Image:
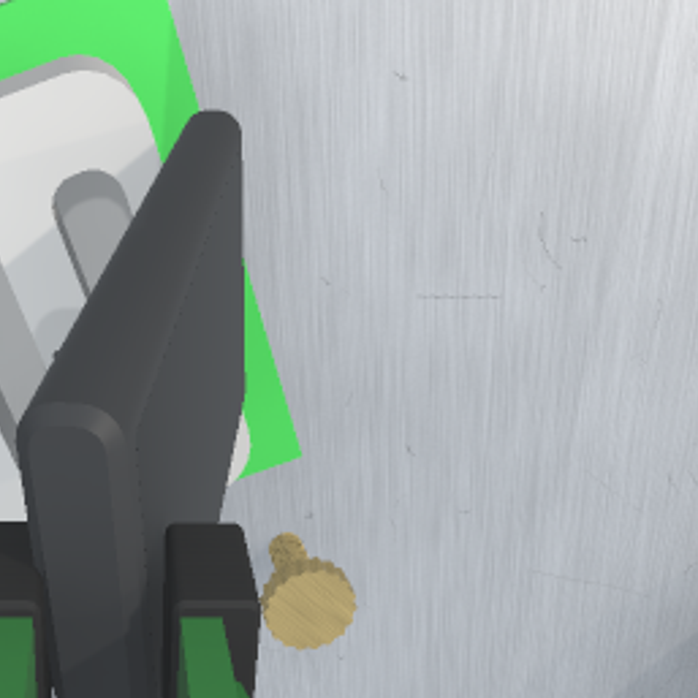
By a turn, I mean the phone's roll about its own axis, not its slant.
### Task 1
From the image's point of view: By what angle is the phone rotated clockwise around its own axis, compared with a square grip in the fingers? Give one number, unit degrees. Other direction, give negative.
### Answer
-5

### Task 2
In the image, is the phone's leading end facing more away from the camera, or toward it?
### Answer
away
